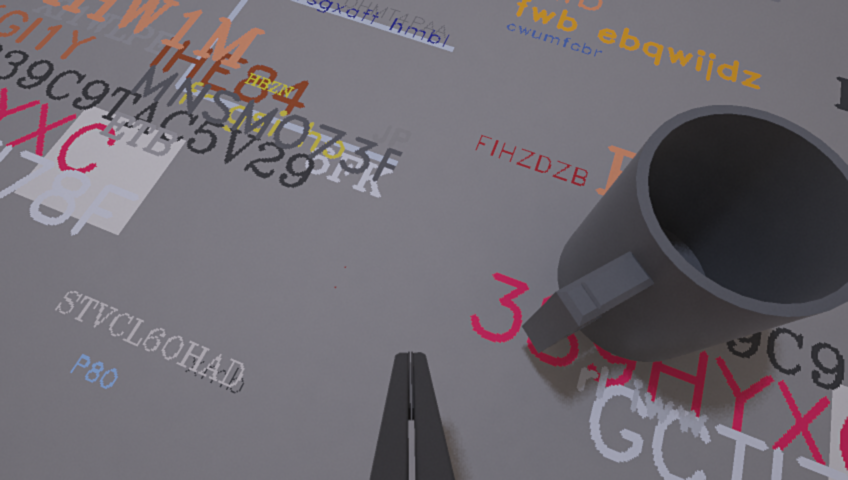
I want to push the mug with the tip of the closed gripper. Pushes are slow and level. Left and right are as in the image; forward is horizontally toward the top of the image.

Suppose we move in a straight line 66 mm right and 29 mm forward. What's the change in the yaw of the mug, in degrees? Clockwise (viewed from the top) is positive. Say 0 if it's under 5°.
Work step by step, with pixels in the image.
The push goes from [410, 357] to [622, 265].
In the image, it goes mostly right.
The center of mass is at [661, 263]. Projected to the push's height, it's at [705, 232].
The push's line passes through the center of mass.
Pushing right, through the center of mass, slides it with almost no turn.
Answer: 0

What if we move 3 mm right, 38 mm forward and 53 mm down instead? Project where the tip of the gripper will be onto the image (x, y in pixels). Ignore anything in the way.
[418, 285]

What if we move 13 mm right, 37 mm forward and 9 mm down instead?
[449, 251]

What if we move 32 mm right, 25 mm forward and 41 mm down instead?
[493, 309]

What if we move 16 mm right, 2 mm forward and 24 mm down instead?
[457, 363]

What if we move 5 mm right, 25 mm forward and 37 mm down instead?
[424, 306]

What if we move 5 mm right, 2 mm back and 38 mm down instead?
[425, 381]

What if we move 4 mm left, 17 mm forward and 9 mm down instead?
[399, 307]

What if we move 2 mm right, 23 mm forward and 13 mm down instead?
[416, 293]
